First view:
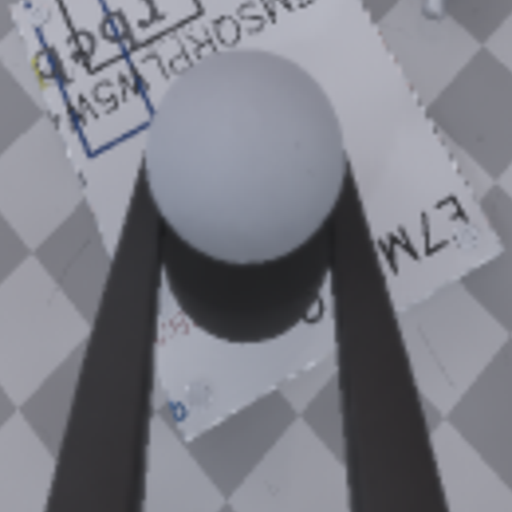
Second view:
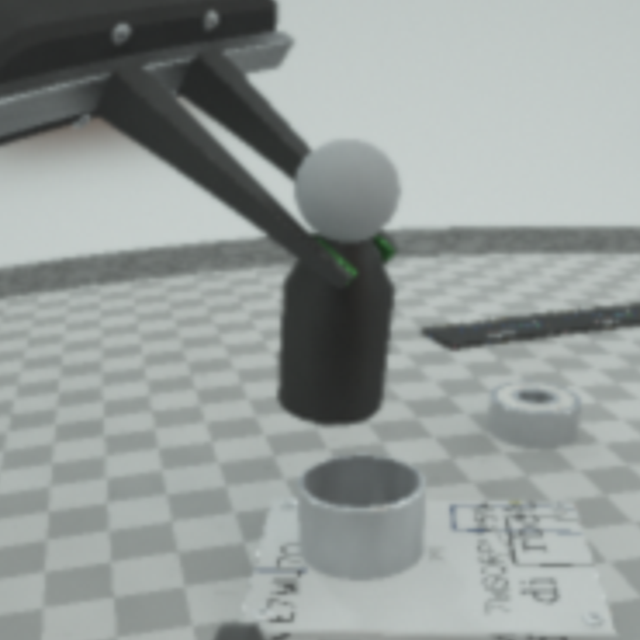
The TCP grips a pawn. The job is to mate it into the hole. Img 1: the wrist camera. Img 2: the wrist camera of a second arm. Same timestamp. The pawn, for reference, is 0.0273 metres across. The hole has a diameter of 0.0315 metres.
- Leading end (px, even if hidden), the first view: [245, 249]
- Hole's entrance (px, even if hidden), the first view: [249, 203]
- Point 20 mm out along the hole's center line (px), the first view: [240, 194]
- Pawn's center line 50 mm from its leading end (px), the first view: [245, 165]
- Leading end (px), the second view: [329, 400]
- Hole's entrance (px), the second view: [361, 480]
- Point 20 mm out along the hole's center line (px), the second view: [360, 409]
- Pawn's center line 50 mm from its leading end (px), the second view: [345, 215]
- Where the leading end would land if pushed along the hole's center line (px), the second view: [331, 475]
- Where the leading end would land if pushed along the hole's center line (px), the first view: [255, 255]

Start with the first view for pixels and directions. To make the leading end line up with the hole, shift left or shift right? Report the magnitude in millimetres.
Left, 1.0 mm

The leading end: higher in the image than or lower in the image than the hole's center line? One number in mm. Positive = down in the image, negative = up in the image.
8.6

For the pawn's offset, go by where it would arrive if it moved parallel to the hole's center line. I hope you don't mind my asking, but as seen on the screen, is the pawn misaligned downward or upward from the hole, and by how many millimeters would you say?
Downward, 8.6 mm

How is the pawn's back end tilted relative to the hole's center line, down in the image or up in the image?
Up

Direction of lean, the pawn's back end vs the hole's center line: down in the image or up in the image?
Up

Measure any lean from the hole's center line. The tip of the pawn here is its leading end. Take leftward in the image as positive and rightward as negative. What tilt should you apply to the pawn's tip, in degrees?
-4.7°

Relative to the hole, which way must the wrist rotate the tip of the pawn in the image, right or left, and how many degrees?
Right, 4.7 degrees

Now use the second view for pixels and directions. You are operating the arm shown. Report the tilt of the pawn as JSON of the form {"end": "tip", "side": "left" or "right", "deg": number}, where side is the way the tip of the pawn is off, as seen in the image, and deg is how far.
{"end": "tip", "side": "left", "deg": 5.0}
